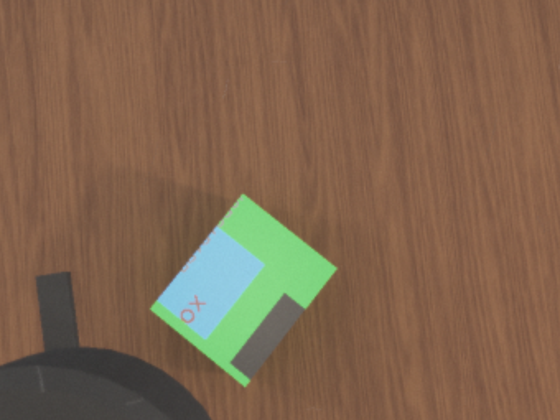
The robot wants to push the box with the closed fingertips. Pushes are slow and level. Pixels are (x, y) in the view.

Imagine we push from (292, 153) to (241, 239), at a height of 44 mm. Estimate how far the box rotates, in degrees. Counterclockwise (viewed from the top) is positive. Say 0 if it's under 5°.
11
